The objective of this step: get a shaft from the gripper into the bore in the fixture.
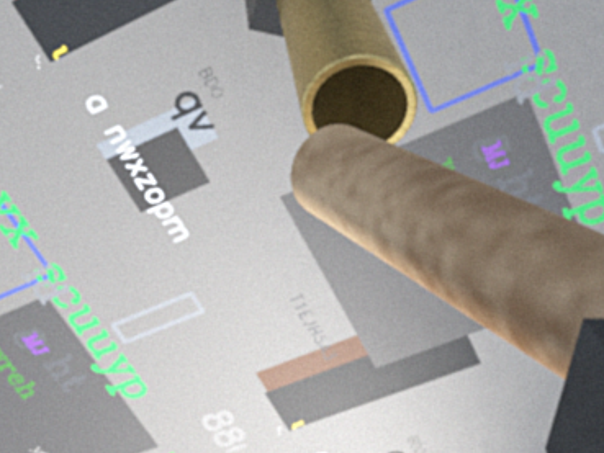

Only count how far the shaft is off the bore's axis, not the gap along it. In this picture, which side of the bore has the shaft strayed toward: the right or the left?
It has strayed toward the left.
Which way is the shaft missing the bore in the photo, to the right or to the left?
It's missing it to the left.
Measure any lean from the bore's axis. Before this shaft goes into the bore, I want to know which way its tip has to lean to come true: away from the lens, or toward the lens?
Toward the lens
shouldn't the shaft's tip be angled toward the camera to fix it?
yes
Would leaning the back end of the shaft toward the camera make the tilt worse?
Yes
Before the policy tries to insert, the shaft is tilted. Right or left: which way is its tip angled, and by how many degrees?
Left, 24 degrees
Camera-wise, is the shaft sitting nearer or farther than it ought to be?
farther
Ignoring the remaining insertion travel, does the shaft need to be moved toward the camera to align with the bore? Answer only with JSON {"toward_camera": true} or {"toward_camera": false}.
{"toward_camera": true}
